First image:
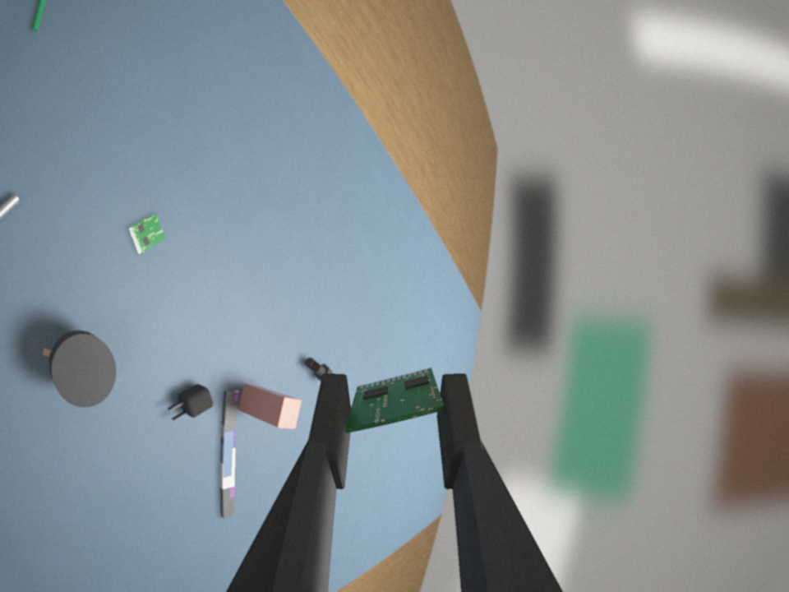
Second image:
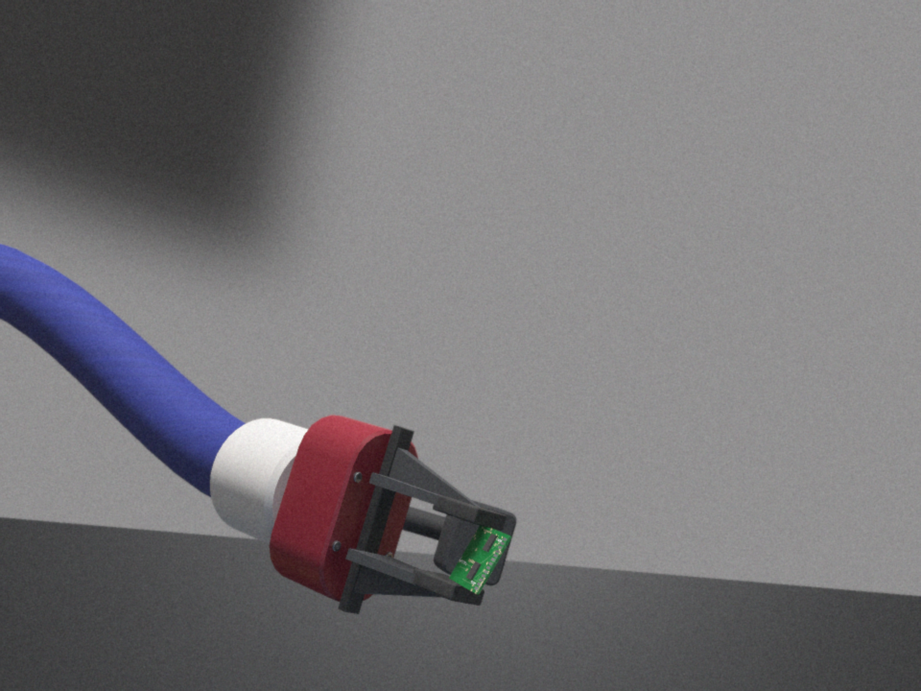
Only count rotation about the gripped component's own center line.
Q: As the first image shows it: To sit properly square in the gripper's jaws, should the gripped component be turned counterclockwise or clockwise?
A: clockwise

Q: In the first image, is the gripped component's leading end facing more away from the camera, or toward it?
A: away

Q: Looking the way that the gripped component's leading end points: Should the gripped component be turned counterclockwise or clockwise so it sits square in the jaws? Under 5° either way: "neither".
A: clockwise

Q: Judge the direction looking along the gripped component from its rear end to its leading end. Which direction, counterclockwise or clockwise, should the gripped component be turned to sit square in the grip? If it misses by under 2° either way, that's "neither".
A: clockwise

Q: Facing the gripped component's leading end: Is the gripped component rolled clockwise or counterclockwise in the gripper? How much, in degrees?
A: clockwise, 15°
